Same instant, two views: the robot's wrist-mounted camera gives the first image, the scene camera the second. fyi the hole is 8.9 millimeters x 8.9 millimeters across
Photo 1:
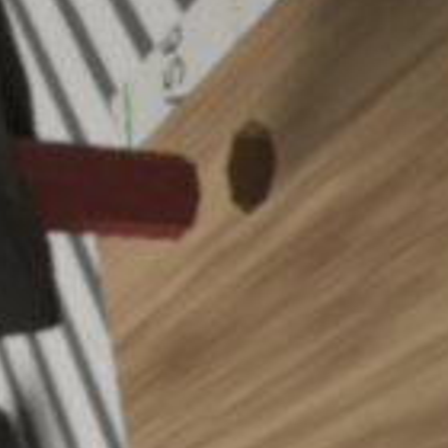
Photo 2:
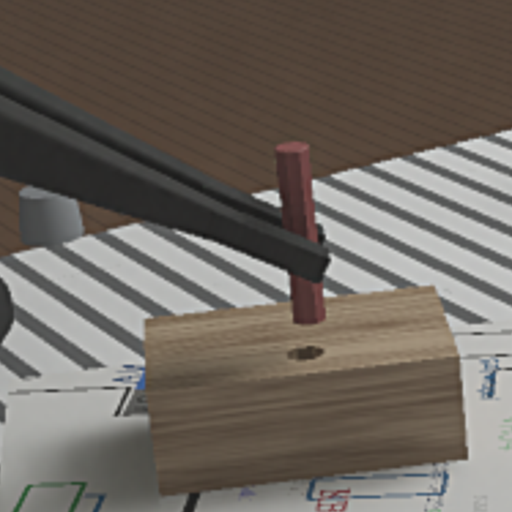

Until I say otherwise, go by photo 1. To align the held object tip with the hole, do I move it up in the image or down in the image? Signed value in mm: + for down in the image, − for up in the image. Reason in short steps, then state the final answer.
Tip at [182, 197], hole at [250, 166]
Gap along the axis ≈ 7.2 mm
Pushed straight in, it lands at [246, 202]
Its miss has a component of 36.7 px down in the image
Scale that way ≈ 10.16 px/mm
Offset = 36.7 / 10.16 = 3.6 mm
Answer: -3.6
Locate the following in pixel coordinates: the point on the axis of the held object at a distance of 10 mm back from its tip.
[86, 189]
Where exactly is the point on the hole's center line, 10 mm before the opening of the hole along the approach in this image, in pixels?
[160, 157]
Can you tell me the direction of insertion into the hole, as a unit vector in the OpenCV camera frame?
[0.83, 0.02, 0.56]
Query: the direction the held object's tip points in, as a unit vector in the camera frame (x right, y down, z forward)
[0.83, 0.02, 0.56]
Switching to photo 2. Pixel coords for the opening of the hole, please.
[305, 353]
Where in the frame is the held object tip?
[309, 319]
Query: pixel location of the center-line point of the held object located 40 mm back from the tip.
[292, 159]
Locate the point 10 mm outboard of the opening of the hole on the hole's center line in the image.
[301, 314]
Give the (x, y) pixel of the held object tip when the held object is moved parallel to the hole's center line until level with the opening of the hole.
[312, 347]
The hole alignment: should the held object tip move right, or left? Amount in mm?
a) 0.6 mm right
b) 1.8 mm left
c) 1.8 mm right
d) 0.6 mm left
b
